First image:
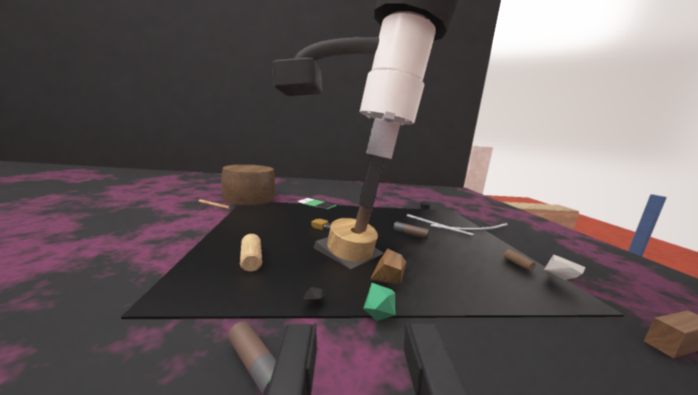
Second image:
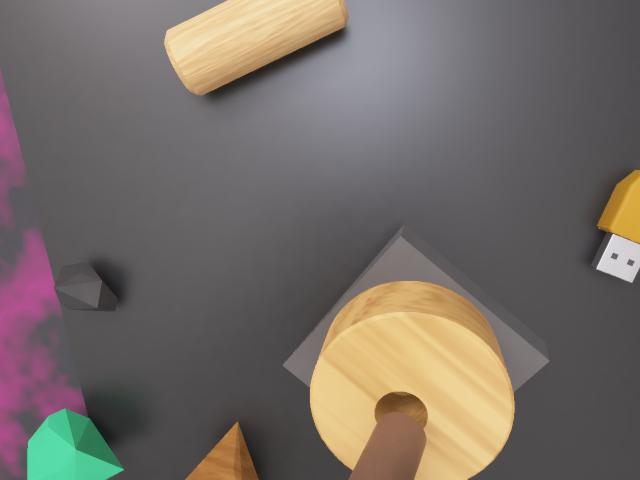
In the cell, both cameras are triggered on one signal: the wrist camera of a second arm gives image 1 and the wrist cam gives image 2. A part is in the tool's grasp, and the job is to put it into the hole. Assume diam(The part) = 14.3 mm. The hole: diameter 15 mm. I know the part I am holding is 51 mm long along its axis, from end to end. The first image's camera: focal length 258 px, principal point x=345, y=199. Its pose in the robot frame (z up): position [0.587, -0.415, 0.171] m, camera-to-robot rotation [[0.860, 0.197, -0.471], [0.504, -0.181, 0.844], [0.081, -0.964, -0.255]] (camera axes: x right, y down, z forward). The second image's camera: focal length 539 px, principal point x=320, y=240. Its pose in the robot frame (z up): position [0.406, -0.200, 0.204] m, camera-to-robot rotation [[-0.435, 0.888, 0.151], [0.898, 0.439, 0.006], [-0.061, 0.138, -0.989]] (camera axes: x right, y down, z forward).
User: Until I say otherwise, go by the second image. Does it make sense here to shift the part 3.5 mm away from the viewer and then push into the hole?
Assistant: No. That move goes the wrong way. Swing the part's back end 12.2° to the right, pivoting on its tip. Move the part 3.5 mm toward the viewer. Then push it straight in.
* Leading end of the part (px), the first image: x=360, y=228
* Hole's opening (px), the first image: x=356, y=230
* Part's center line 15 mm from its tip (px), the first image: x=363, y=218
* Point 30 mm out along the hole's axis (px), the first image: x=362, y=207
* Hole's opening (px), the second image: x=400, y=414
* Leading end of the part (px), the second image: x=400, y=434
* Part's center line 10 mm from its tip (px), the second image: x=391, y=456
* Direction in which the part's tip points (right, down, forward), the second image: [0.37, -0.25, 0.89]
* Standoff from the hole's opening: 4.0 mm
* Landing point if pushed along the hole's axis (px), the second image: x=401, y=425
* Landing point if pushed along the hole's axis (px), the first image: x=359, y=231
